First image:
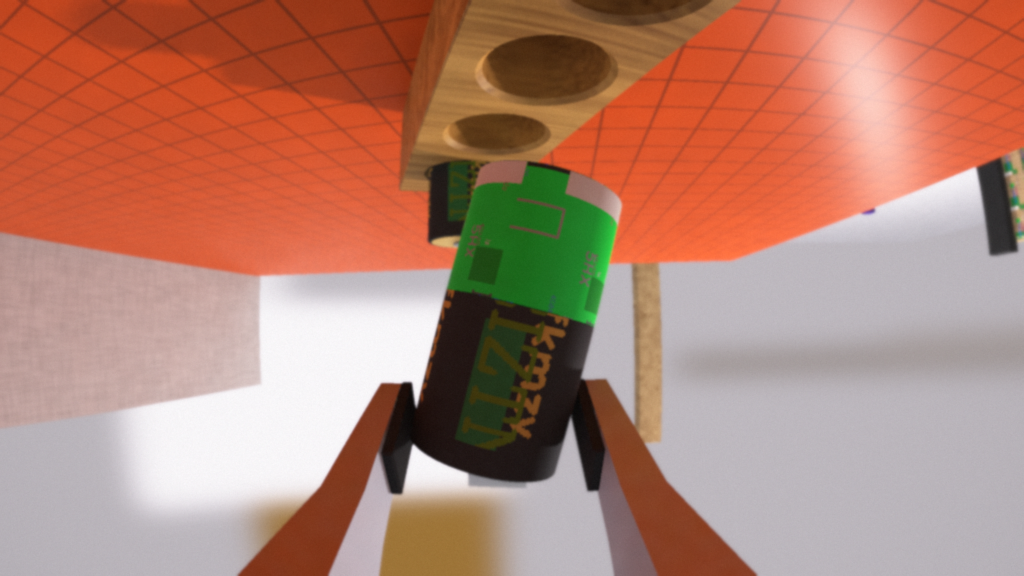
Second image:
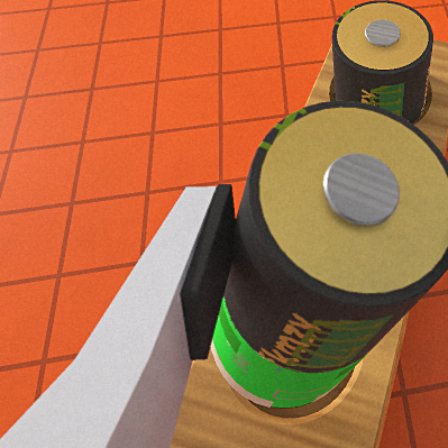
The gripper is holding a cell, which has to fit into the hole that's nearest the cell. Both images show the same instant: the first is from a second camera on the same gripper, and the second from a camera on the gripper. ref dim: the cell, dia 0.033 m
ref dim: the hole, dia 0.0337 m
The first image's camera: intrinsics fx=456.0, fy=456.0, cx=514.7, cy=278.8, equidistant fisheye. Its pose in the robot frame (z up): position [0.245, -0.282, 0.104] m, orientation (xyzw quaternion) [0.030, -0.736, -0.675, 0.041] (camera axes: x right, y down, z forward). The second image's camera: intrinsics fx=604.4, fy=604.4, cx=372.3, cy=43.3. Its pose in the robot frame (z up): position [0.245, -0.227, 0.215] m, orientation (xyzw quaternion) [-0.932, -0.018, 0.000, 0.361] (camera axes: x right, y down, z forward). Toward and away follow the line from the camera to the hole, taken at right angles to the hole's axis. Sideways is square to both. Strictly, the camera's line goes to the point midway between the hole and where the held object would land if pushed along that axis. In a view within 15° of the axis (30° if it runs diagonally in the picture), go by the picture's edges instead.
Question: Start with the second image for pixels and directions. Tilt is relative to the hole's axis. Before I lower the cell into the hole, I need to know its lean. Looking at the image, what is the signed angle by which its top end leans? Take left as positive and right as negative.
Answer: -15°

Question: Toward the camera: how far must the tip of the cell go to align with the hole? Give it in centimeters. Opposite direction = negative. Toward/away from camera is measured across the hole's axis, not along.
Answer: -0.54

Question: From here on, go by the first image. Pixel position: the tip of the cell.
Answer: [550, 189]

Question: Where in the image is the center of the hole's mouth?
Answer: [546, 74]

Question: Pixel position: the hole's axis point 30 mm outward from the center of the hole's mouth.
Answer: [552, 182]

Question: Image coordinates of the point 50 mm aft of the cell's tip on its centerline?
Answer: [494, 407]

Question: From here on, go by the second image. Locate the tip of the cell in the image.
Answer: [286, 322]

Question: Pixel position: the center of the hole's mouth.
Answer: [295, 343]

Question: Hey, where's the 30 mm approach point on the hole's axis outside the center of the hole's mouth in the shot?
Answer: [284, 303]

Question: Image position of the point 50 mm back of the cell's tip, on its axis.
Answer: [342, 223]

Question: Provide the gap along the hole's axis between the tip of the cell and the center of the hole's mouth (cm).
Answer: 3.33 cm

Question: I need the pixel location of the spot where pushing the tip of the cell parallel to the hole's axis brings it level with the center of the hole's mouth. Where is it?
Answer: [298, 365]

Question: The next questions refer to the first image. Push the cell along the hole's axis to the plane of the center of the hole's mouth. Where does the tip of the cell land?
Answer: [544, 64]

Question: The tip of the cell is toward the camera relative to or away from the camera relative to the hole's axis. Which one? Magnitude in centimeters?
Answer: toward, 0.54 cm

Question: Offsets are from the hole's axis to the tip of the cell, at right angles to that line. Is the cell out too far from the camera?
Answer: No
